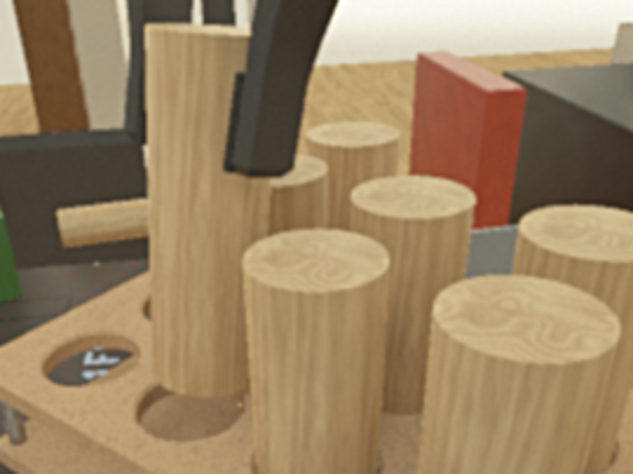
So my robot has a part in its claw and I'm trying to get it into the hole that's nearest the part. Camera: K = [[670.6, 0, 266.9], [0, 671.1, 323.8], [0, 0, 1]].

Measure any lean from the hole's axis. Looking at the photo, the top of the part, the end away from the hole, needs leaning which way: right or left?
left
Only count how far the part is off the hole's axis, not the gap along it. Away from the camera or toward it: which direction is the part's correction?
Toward the camera.
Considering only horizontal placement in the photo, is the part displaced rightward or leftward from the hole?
It's displaced rightward.
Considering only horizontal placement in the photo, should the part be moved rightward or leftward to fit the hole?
It should be moved leftward.
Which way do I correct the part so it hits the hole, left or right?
left
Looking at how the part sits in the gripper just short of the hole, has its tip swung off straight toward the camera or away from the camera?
Its tip has swung 3° toward the camera.
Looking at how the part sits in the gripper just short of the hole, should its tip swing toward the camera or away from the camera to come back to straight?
Its tip should swing 3° away from the camera.
